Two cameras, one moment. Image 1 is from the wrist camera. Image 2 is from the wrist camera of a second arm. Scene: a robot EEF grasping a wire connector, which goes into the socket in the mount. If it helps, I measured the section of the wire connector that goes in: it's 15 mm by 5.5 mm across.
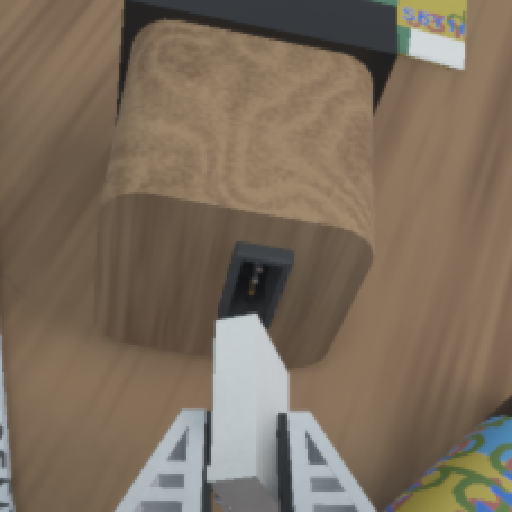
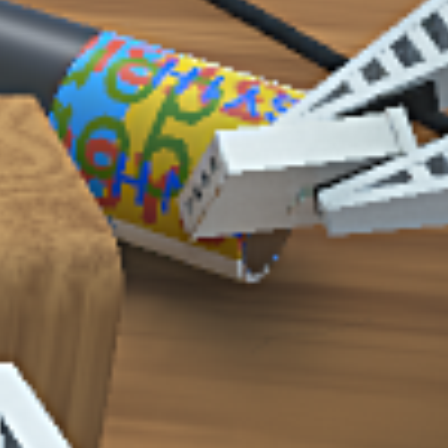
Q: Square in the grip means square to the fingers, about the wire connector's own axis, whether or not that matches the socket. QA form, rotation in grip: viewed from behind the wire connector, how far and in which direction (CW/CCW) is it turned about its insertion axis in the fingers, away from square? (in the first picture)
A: 20° CCW

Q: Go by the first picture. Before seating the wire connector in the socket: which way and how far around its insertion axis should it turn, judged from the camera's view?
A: clockwise 28°

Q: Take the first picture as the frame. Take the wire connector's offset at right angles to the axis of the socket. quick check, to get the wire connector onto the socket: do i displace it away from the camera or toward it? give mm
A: away from the camera, 9.0 mm

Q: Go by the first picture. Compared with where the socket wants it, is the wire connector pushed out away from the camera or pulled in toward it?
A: Pulled in

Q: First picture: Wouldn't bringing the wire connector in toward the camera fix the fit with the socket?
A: No

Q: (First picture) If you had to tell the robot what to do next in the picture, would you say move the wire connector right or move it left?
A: I'd say move it left.

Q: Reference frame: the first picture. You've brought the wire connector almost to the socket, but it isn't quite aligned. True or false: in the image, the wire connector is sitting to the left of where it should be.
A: False

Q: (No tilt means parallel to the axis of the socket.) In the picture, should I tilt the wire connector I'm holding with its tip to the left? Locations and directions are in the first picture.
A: No

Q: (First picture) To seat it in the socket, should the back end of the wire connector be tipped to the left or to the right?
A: left
